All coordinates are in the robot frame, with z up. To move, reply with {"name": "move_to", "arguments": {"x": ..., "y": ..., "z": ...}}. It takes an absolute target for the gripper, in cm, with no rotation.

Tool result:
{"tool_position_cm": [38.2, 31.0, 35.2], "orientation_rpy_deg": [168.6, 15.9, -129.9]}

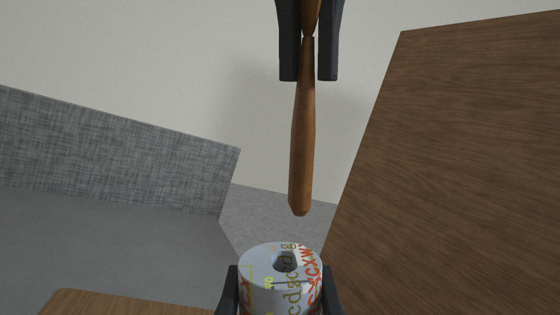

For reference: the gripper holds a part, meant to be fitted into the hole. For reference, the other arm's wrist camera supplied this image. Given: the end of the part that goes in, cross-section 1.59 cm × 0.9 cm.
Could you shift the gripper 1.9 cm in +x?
{"name": "move_to", "arguments": {"x": 40.1, "y": 31.0, "z": 35.2}}
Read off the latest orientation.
[168.6, 15.9, -129.9]
